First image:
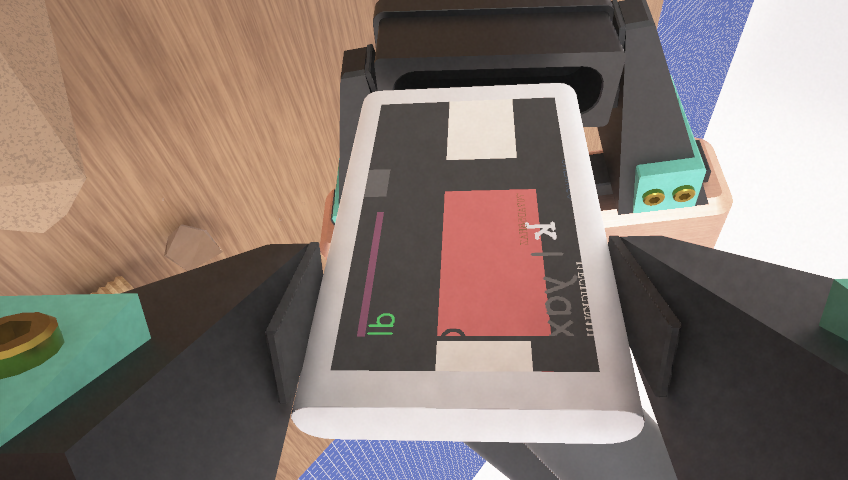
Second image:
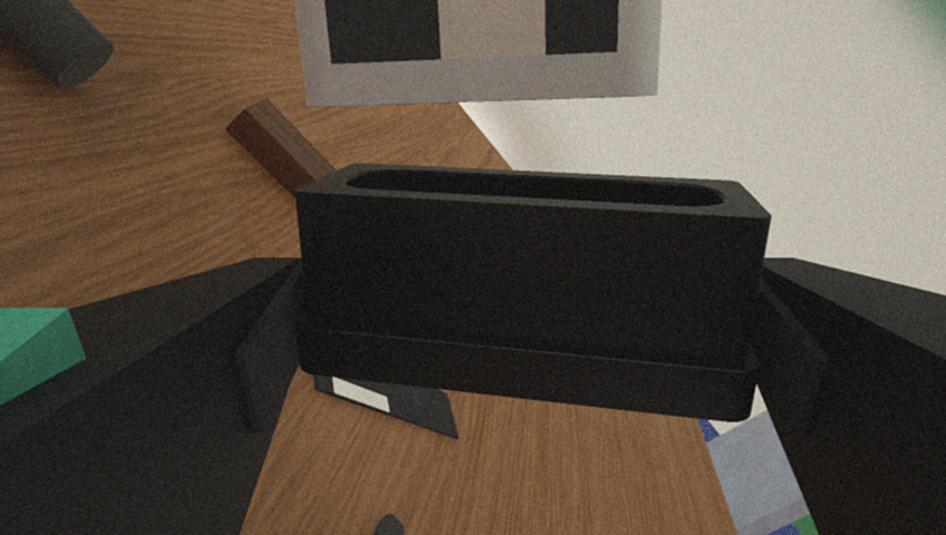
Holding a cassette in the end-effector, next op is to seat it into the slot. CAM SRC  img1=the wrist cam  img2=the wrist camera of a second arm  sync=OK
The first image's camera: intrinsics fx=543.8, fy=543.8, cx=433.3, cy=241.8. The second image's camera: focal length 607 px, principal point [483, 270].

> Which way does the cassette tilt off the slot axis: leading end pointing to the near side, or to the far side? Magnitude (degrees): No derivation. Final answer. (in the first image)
far side, 1.8°
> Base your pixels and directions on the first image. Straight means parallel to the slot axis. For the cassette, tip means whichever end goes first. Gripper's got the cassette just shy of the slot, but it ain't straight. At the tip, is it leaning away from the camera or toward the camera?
Away
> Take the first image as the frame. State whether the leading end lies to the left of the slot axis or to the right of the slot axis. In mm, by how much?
left, 6.7 mm
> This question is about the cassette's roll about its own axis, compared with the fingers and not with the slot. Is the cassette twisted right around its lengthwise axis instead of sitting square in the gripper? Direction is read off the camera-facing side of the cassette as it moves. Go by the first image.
no
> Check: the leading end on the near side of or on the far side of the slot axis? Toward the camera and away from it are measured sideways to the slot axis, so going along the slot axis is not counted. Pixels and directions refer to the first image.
near side
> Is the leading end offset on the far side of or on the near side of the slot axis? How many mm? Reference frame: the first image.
near side, 4.7 mm
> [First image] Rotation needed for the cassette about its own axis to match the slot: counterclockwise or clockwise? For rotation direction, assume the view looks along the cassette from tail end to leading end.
clockwise
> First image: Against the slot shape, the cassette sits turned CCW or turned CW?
CCW
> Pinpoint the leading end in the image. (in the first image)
[467, 108]
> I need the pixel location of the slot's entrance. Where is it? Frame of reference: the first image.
[497, 94]
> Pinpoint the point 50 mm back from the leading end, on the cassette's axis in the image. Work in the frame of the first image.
[464, 304]
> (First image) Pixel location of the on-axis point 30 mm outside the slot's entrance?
[509, 187]
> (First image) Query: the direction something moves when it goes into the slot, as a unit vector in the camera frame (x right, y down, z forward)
[0.00, -0.77, 0.64]
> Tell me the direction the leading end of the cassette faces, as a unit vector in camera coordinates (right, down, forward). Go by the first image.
[0.05, -0.75, 0.65]
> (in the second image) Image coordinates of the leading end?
[477, 100]
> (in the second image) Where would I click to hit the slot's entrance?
[526, 185]
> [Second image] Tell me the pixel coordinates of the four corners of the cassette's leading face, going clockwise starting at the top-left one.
[296, 107], [328, 103], [651, 92], [662, 95]
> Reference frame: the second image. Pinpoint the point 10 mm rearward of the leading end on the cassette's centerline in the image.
[474, 16]
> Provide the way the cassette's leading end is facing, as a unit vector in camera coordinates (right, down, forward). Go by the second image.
[0.04, 0.95, 0.31]
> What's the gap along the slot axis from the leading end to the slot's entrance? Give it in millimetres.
10.0 mm
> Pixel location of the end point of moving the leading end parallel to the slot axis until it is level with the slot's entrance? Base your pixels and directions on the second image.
[477, 176]
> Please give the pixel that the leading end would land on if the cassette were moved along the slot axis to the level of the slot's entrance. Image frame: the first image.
[465, 80]
